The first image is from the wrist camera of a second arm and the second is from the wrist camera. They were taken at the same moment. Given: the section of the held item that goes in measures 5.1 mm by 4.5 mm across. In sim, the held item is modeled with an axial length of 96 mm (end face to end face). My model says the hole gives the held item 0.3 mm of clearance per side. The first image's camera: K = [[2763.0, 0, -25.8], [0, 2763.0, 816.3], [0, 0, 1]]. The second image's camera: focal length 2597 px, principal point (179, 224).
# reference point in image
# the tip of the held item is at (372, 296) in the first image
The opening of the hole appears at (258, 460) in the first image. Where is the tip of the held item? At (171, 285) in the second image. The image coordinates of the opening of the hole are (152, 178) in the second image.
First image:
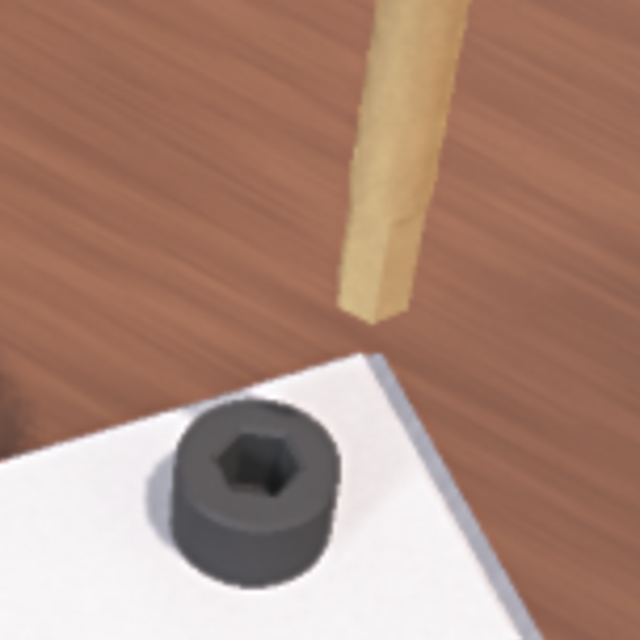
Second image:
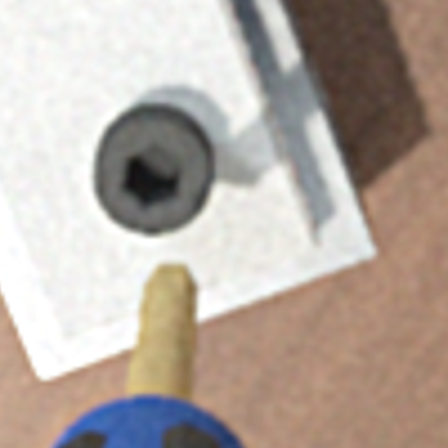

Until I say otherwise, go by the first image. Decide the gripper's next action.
Twist the held item 24 degrees counterclockwise, as seen from its tail end. Move the held item 6.0 mm left and 3.0 mm toward the camera. Then slide it straight in.
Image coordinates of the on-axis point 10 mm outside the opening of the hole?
(269, 367)
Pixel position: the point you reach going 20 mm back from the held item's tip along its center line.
(410, 69)
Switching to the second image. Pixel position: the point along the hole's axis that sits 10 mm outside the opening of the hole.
(148, 203)
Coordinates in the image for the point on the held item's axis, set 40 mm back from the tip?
(156, 433)
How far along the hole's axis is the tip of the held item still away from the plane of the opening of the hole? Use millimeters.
14.7 mm
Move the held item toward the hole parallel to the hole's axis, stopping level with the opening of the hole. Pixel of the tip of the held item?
(174, 243)
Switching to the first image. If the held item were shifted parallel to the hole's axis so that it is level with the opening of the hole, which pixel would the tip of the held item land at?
(348, 437)
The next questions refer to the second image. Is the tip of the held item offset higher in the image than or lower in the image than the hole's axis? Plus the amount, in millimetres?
Lower, 6.3 mm
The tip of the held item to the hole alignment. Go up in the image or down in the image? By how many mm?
Up, 6.3 mm
